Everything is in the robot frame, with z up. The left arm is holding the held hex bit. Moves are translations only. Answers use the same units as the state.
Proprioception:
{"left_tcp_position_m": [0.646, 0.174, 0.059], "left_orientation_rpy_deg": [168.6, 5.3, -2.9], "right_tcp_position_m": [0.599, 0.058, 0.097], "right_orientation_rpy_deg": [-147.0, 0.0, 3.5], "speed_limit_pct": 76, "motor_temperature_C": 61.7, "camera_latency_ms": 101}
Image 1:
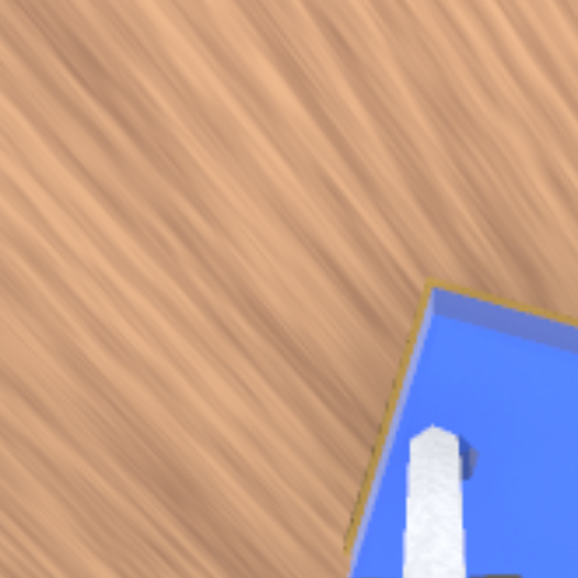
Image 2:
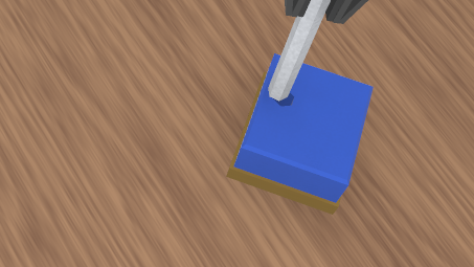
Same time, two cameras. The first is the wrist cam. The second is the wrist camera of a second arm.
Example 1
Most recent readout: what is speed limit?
76%
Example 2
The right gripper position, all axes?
[0.599, 0.058, 0.097]
